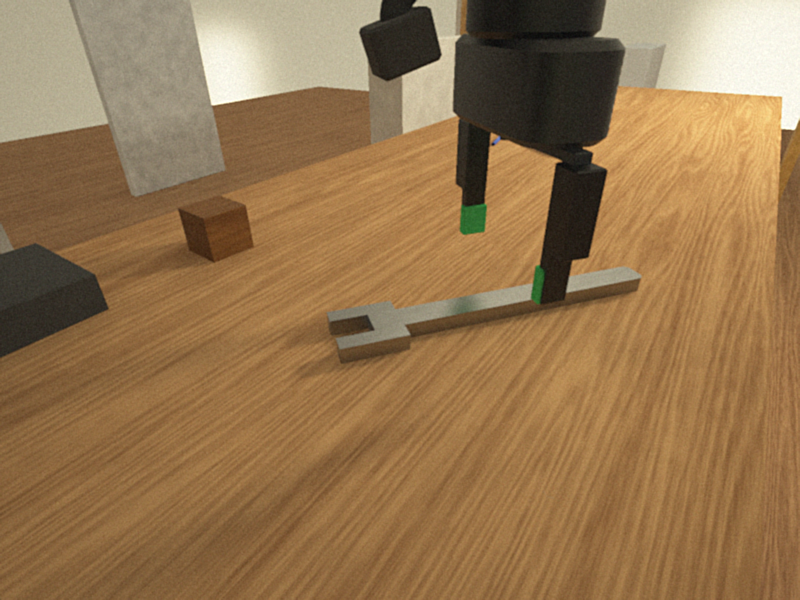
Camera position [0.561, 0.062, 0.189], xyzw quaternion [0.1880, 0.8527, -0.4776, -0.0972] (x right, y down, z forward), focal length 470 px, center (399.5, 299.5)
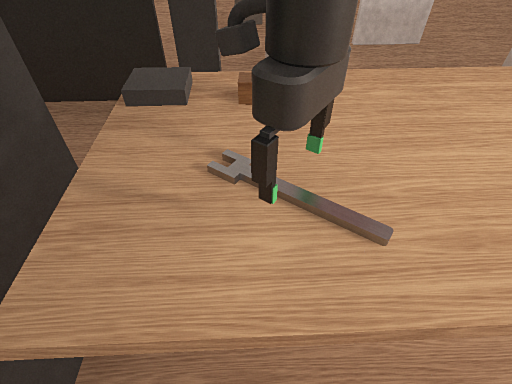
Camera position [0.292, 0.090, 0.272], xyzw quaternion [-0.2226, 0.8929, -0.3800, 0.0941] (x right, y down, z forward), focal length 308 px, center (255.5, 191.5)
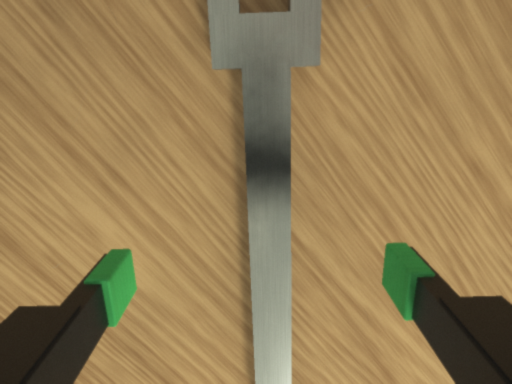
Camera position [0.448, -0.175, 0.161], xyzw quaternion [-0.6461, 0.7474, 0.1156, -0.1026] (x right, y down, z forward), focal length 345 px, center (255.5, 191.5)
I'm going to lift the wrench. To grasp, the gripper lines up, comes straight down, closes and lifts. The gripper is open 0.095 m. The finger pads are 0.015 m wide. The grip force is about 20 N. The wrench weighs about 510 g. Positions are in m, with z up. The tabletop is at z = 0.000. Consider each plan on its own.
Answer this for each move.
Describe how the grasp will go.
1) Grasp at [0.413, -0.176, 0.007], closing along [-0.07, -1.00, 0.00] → It's held firmly, and lifts cleanly.
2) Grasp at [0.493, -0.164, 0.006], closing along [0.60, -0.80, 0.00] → It swings in the fingers, since they grip too far from its center of mass.
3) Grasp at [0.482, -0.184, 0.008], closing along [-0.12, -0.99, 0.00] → It swings in the fingers, since they grip too far from its center of mass.
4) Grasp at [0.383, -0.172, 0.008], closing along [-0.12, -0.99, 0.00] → It's held firmly, and lifts cleanly.
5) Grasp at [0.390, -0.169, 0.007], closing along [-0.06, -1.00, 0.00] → It's held firmly, and lifts cleanly.
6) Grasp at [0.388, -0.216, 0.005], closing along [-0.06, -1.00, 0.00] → A finger hits the wrench on the way in.
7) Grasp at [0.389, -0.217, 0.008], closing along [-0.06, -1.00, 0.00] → A finger hits the wrench on the way in.
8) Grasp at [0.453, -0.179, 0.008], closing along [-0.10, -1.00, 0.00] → It swings in the fingers, since they grip too far from its center of mass.
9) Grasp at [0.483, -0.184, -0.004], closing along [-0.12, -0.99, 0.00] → A finger hits the table on the way in.
